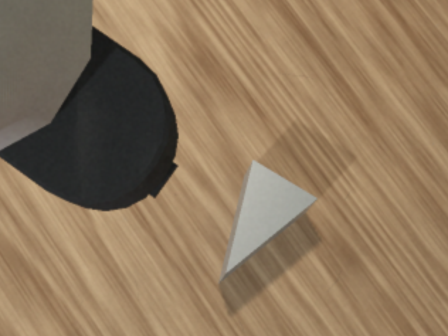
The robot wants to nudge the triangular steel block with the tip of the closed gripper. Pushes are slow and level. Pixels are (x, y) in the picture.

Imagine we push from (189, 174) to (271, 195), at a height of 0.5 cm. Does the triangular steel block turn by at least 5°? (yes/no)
yes
